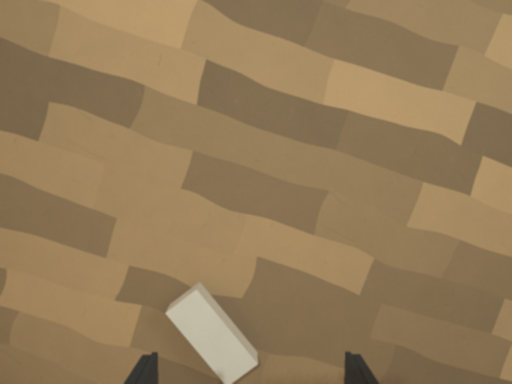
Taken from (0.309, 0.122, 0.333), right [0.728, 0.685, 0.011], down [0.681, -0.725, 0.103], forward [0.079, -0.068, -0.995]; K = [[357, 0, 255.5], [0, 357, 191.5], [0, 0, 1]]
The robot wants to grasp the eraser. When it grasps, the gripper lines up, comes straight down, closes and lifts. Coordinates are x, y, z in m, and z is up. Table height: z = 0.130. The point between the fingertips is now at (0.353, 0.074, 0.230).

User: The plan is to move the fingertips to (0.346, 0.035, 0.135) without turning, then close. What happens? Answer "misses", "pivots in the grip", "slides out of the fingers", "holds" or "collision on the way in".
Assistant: holds

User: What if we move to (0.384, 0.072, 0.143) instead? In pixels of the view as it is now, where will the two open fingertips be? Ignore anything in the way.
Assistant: (237, 314) and (339, 313)

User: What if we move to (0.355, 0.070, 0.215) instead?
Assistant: (164, 356) and (327, 356)

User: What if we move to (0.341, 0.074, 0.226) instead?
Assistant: (131, 337) and (313, 337)

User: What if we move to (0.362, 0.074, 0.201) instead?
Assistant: (193, 339) and (340, 339)

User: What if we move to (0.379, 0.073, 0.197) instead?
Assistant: (224, 365) and (365, 364)

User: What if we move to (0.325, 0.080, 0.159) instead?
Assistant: (160, 239) and (274, 239)
